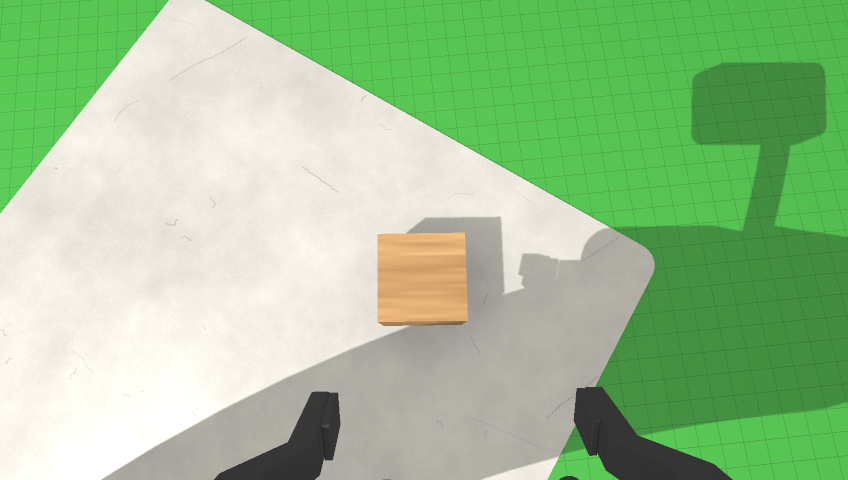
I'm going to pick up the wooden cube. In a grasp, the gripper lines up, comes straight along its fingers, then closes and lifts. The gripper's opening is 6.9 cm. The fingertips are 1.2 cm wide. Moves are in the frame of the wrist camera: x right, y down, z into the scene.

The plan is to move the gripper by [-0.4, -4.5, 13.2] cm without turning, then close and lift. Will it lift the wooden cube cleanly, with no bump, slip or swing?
Yes.
